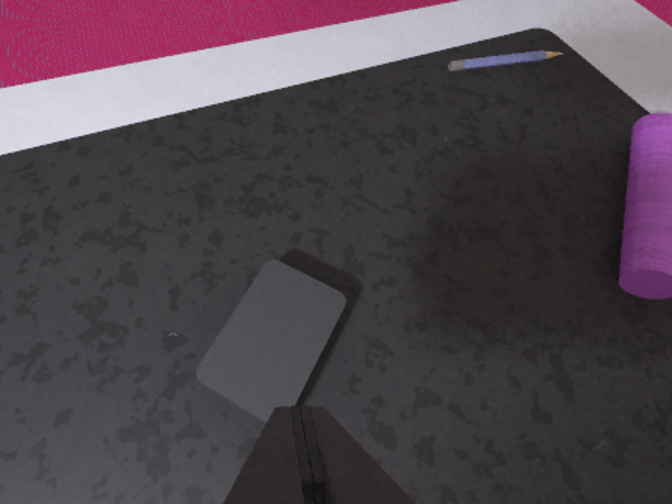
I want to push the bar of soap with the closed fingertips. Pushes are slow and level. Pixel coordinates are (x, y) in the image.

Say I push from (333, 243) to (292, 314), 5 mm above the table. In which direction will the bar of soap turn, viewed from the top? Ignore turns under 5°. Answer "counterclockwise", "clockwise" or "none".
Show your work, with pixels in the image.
In the image, it goes mostly down.
The center of mass is at (274, 341).
The push's line passes through the center of mass.
Pushing down, through the center of mass, slides it with almost no turn.
Answer: none
